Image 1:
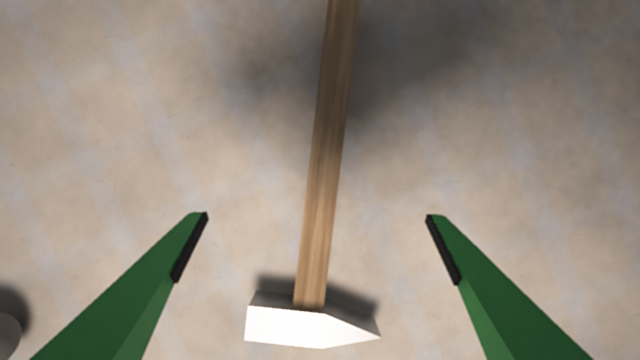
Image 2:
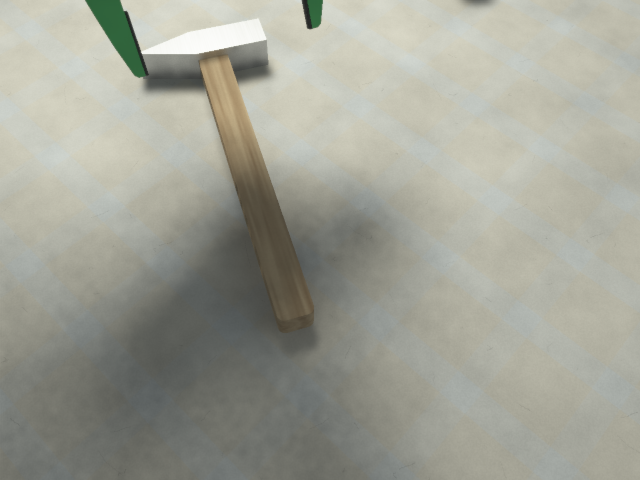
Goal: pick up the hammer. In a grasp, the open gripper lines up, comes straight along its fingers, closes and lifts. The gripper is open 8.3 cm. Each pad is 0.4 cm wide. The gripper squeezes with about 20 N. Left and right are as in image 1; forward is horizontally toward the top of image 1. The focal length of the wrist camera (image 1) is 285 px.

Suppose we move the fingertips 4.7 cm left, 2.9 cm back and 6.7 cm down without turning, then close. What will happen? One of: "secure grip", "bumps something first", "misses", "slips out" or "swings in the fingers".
bumps something first
